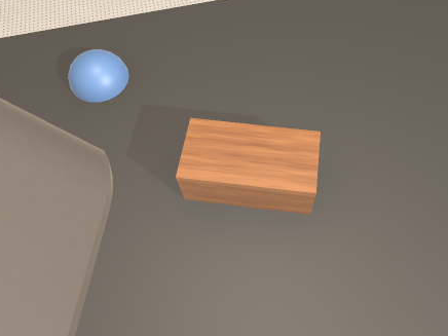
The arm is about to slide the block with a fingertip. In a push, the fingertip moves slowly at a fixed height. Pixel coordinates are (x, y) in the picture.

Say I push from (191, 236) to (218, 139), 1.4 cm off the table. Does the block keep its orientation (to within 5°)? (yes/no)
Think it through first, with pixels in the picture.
In the picture, it goes mostly up.
The center of mass is at (250, 166).
The push's line passes left of the center of mass.
Pushing up, left of the center of mass, turns it clockwise.
Answer: no
